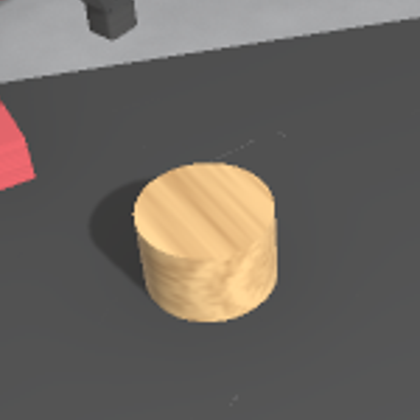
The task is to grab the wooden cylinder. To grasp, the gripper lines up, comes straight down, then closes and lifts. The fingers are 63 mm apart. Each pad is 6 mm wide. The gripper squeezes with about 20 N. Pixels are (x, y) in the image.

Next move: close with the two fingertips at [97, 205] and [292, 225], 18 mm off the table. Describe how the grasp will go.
It's held firmly, and lifts cleanly.
